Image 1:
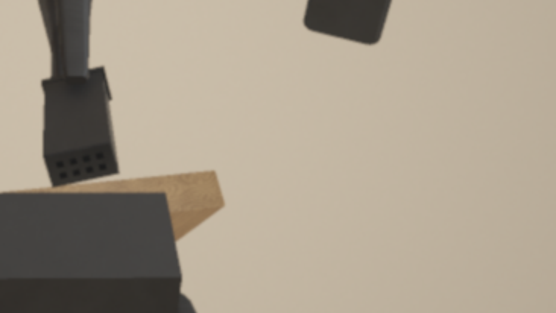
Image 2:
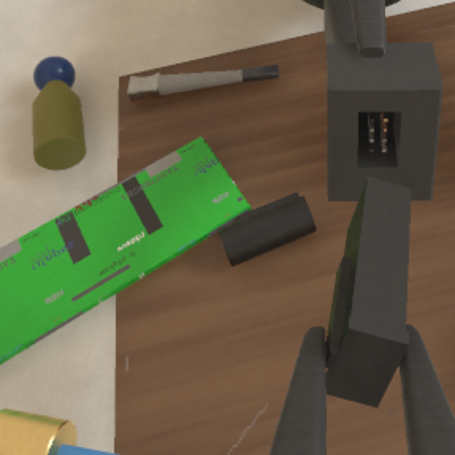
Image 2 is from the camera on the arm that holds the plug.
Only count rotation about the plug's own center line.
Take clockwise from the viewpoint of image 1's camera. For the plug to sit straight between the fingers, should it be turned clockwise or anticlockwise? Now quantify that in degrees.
16° clockwise
